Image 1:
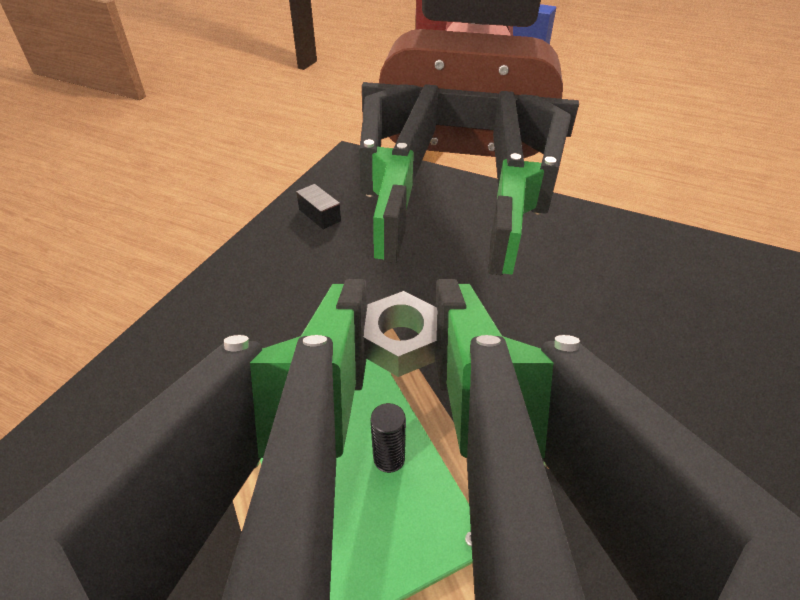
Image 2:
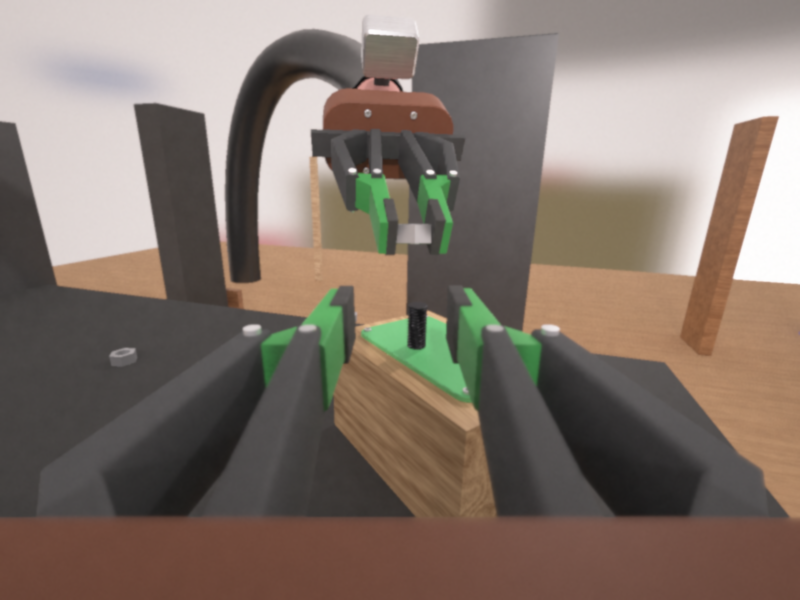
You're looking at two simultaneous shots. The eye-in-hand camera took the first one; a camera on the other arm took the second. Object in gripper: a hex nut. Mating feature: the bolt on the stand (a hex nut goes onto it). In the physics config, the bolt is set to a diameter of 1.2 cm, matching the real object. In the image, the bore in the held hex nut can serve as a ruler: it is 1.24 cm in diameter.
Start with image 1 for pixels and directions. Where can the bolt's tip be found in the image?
[388, 417]
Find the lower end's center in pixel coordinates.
[401, 344]
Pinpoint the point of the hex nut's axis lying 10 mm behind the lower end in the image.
[401, 322]
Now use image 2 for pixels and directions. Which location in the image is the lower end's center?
[412, 242]
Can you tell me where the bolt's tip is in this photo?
[417, 304]
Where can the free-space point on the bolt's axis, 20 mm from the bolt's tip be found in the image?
[418, 271]
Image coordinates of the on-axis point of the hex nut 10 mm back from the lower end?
[412, 224]
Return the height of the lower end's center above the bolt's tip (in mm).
36.9 mm
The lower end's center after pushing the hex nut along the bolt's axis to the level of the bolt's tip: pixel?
[410, 304]
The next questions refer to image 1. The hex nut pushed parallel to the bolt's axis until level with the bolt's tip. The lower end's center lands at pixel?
[401, 417]
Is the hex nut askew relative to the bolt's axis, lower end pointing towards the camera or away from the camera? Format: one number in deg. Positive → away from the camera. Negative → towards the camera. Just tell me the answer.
5.4
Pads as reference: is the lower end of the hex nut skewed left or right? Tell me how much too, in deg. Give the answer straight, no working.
right, 0.2°
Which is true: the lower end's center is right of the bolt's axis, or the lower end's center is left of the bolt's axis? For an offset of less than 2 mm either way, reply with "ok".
right
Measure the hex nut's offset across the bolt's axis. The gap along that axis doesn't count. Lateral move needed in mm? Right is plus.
-4.3 mm
